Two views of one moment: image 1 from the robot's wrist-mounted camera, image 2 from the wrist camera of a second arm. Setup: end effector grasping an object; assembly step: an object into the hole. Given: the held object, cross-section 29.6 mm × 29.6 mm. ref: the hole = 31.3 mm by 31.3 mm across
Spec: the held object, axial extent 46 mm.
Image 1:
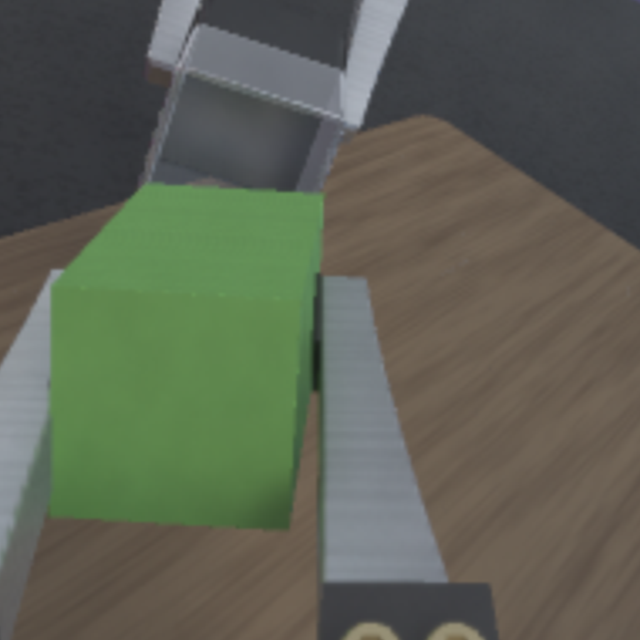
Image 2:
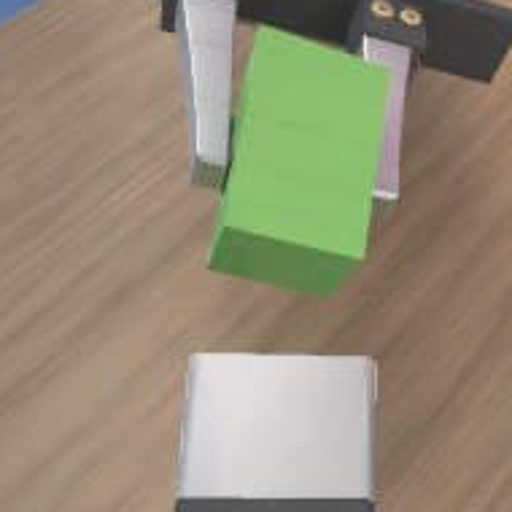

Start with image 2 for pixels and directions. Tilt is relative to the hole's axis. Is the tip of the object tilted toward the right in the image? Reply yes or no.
no

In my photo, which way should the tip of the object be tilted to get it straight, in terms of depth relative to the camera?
Toward the camera

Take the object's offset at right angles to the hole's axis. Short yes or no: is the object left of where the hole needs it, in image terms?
Yes

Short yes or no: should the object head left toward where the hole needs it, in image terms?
No

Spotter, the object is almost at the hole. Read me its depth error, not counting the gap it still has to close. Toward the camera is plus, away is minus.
-4 mm

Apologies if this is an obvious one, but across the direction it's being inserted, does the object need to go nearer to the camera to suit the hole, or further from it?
nearer

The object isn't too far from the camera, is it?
Yes, it is.
